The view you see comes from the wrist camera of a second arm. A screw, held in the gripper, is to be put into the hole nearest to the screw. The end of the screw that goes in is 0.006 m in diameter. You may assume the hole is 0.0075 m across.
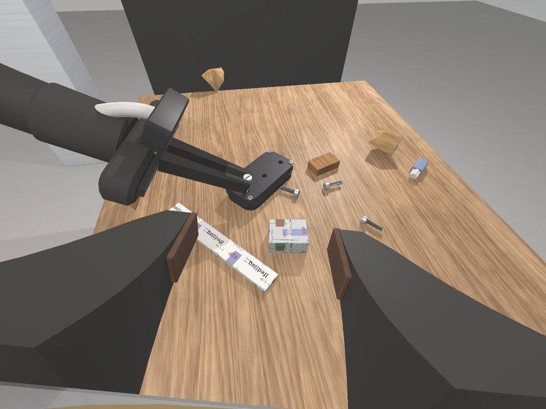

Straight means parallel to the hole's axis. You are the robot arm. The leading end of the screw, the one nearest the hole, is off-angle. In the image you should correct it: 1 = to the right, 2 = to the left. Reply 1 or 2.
1

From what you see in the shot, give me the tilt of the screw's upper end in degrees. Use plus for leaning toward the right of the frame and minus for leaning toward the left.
9°

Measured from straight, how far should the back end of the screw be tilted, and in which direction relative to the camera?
6°, away from the camera

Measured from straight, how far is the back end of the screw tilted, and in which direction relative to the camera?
6°, toward the camera
